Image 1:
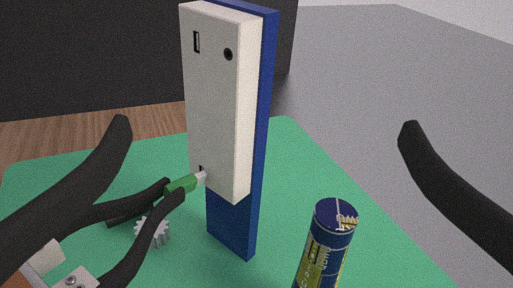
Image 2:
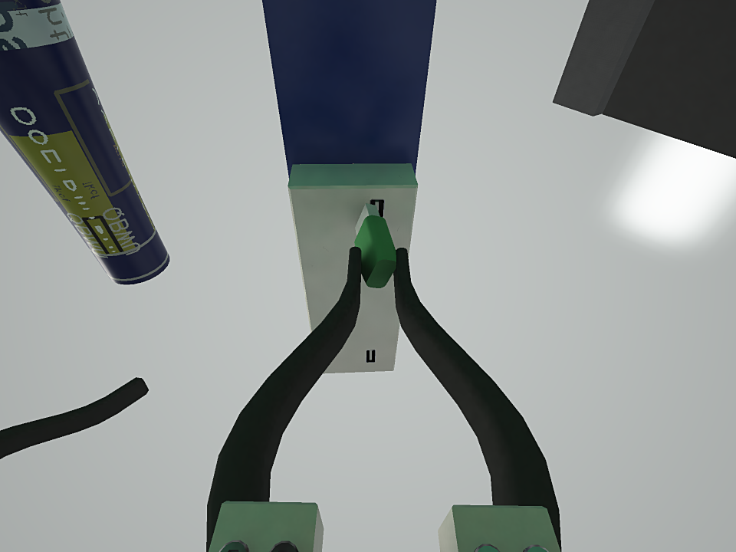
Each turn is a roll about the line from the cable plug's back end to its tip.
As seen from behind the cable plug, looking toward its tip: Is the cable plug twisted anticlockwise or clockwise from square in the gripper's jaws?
Clockwise
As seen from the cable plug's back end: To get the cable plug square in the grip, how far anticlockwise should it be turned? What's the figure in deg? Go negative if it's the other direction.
+20
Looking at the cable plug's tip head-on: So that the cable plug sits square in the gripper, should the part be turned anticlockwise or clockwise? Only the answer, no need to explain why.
Clockwise
